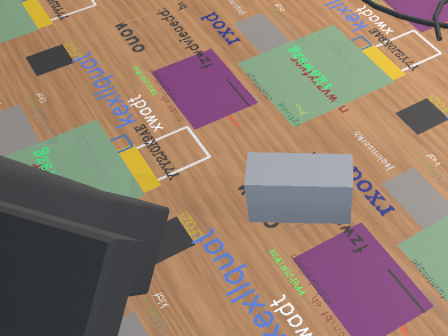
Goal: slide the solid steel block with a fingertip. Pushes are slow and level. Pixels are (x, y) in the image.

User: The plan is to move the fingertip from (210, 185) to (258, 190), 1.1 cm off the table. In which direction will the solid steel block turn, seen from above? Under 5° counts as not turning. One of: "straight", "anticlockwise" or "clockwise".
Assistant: straight

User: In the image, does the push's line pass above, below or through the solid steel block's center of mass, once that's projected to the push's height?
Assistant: Through it

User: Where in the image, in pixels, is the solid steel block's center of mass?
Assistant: (300, 188)

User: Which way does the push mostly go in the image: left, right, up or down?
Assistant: right
